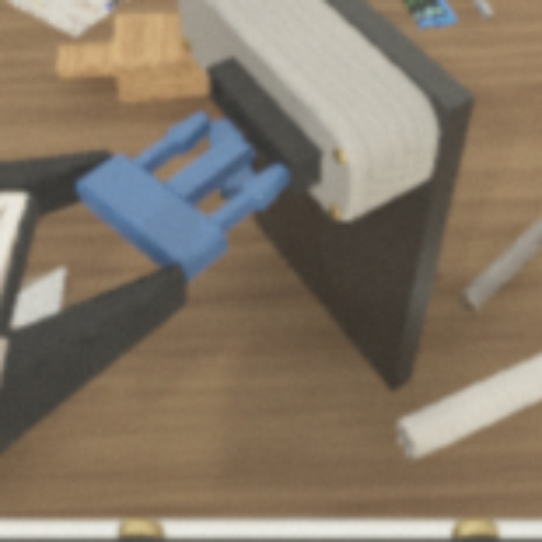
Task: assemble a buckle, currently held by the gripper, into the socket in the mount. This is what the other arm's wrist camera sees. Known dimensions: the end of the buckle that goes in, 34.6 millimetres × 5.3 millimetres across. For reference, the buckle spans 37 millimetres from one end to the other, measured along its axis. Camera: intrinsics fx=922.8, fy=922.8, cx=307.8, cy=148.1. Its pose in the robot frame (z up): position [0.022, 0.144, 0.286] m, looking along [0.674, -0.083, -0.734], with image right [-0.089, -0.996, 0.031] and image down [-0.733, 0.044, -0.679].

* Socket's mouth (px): (248, 129)
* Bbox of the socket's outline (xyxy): [212, 80, 288, 182]
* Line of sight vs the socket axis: 69°
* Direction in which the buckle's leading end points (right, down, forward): [0.68, -0.54, 0.49]
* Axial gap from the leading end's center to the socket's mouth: 3.5 mm
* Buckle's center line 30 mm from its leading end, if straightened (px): (135, 196)
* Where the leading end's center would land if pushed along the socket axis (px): (255, 140)
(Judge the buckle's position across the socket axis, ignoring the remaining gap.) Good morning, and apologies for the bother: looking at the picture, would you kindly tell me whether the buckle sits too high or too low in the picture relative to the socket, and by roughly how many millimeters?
Too low, by 3.3 mm
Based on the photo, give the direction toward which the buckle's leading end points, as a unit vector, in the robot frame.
[0.67, -0.75, 0.03]
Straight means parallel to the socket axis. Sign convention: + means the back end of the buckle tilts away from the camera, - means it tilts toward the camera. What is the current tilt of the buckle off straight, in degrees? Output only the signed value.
-7
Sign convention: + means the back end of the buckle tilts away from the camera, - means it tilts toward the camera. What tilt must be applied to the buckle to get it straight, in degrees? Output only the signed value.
+7
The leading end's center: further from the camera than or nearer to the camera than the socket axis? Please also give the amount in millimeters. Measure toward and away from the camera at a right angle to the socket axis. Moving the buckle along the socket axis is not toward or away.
Can't tell exactly from this view: probably between 6.0 mm nearer and 5.0 mm further. I'd look again from closer, or from another side.
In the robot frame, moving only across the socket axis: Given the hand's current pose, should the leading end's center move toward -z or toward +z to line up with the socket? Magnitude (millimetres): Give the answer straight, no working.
+z, 1.5 mm
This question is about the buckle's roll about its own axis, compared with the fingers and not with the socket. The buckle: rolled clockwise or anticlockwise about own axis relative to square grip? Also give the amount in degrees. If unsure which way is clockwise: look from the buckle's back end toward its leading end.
Clockwise, 2°
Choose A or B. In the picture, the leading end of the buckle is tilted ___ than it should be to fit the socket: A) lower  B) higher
B
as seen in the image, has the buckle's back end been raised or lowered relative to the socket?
it's been lowered.
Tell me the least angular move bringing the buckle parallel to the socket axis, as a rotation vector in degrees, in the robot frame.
[1, 1, -12]
